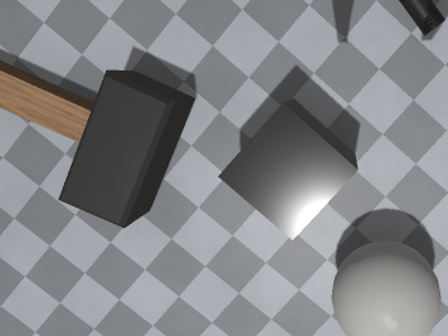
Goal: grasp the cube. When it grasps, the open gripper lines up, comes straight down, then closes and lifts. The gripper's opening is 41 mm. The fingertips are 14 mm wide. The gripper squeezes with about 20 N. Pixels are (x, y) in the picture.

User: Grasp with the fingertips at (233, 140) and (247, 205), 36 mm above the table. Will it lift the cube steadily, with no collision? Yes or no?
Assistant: No
